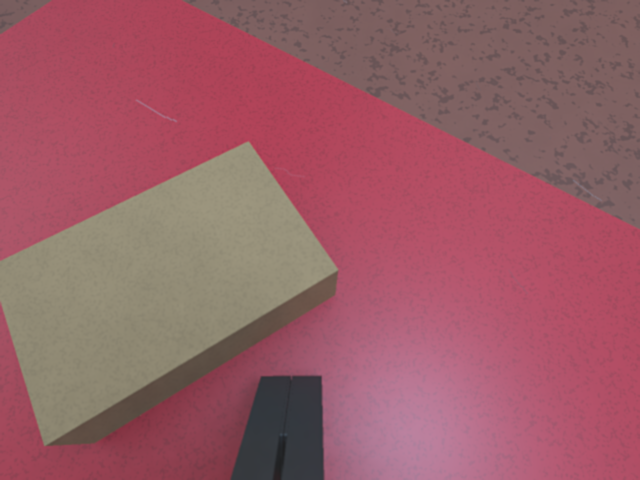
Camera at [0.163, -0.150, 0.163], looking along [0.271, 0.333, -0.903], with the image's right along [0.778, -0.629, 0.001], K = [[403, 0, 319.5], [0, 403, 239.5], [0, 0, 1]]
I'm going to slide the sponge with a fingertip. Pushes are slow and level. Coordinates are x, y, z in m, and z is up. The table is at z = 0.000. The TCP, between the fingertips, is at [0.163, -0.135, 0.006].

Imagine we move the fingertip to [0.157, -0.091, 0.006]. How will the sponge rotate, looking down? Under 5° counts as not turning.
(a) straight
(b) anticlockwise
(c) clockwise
a
